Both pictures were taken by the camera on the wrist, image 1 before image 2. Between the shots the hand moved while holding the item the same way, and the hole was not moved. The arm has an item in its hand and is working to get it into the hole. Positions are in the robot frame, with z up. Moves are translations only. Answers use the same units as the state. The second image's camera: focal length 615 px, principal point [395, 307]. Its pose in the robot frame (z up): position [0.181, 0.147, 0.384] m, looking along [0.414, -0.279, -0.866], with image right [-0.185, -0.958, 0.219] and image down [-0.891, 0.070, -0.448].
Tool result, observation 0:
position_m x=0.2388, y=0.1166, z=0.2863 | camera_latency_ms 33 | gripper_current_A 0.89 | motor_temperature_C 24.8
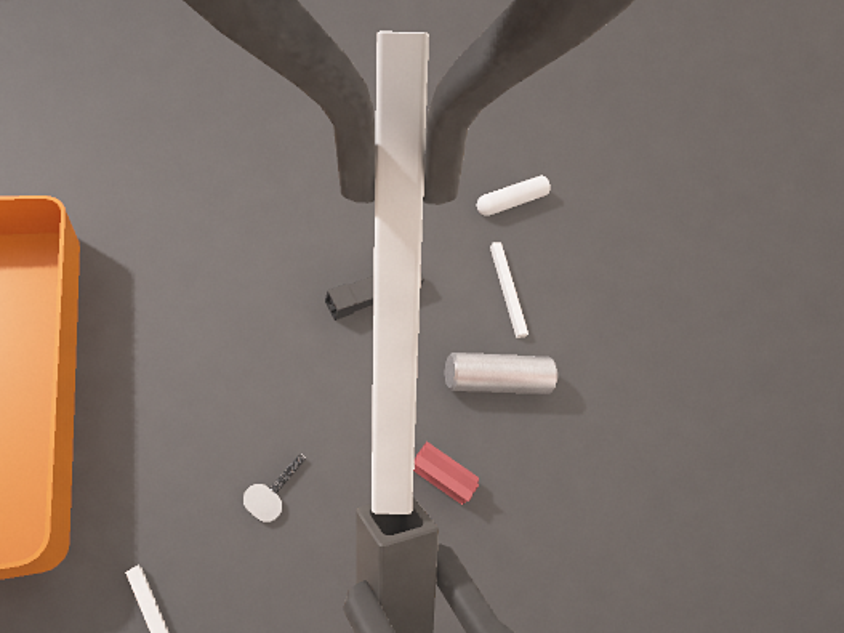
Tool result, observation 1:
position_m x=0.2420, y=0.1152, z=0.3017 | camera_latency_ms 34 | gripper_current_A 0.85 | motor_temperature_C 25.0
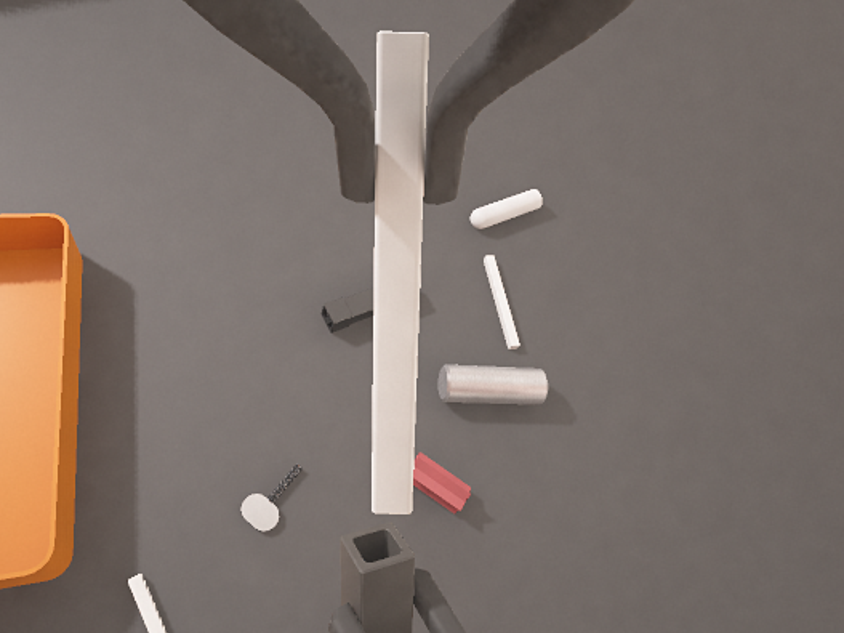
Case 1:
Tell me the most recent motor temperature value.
25.0 C
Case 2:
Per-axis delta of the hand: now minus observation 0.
x=0.0032, y=-0.0014, z=0.0154
